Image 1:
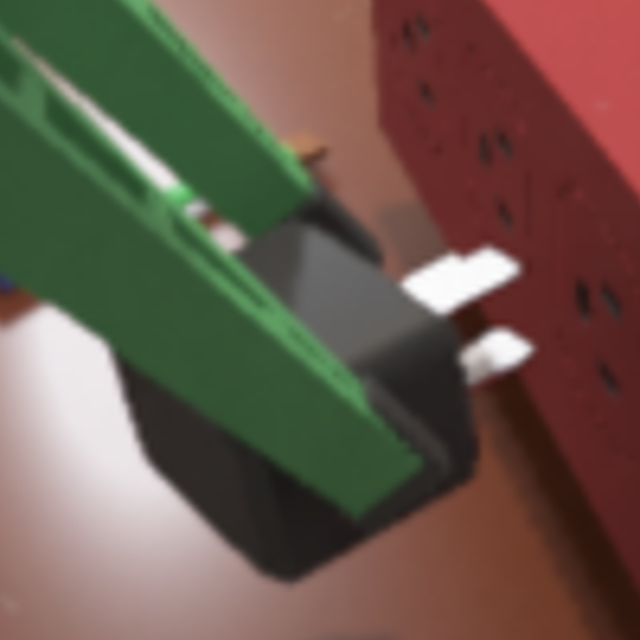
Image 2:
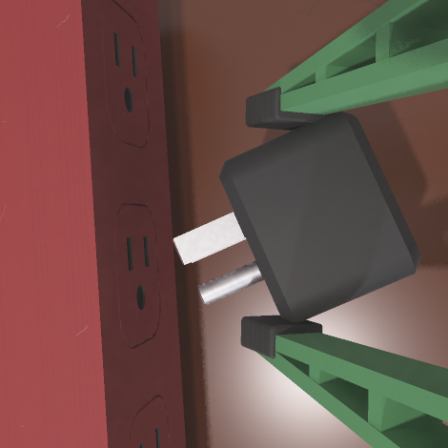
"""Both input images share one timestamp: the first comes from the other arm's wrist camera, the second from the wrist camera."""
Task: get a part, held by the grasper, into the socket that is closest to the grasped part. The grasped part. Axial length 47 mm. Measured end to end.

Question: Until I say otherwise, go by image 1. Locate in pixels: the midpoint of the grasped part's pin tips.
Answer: (489, 289)
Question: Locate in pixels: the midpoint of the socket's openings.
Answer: (597, 321)
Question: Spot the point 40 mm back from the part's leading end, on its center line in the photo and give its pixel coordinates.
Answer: (230, 428)
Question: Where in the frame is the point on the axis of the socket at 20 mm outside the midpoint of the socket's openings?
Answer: (453, 346)
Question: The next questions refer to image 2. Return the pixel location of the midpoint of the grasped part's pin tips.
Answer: (190, 272)
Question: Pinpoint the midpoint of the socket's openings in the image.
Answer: (139, 273)
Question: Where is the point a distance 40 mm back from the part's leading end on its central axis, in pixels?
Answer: (352, 201)
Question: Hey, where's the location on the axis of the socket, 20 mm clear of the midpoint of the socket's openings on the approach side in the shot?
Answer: (218, 269)
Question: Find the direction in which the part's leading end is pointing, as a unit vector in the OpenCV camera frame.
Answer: [-0.91, 0.41, 0.09]
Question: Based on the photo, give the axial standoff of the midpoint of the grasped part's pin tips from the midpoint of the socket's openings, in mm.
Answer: 15.0 mm
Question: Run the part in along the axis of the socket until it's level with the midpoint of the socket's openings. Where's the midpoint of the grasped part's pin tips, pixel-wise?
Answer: (129, 275)
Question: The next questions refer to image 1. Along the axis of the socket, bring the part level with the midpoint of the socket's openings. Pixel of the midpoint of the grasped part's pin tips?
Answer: (597, 271)
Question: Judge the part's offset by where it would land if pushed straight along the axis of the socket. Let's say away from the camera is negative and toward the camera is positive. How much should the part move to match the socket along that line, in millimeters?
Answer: -4.3 mm
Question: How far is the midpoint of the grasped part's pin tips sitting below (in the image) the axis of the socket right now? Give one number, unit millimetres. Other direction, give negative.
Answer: -6.6
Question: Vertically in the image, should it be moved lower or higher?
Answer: Lower
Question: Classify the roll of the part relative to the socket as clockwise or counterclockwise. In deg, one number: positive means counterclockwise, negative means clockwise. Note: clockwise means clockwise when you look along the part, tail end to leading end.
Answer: 0.0
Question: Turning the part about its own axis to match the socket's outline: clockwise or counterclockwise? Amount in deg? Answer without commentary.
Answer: 0.0 deg
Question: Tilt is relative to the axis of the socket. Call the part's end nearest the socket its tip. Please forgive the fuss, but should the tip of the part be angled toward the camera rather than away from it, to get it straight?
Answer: Yes
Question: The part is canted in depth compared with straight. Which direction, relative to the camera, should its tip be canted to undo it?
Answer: Toward the camera
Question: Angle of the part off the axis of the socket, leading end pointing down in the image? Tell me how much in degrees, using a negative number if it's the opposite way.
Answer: -16.7
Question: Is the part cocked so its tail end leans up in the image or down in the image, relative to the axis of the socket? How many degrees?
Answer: Down, 16.7 deg
